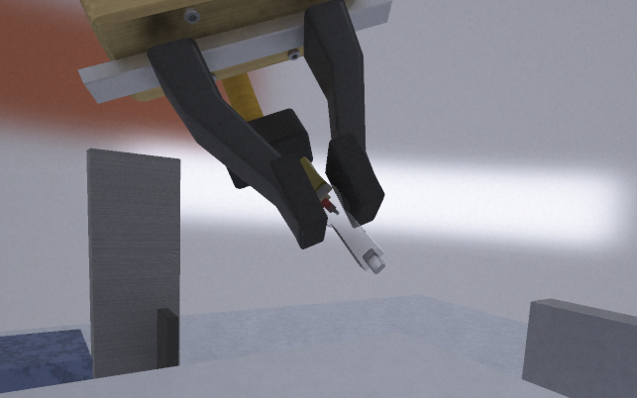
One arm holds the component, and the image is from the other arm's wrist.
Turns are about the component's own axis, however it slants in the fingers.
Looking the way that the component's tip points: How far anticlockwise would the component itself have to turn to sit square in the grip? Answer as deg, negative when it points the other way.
29.9
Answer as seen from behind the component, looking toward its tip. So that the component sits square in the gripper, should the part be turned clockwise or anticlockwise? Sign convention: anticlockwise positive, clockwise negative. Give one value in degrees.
29.9
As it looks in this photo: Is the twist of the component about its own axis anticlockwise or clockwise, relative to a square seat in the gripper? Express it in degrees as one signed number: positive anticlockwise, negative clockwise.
29.9
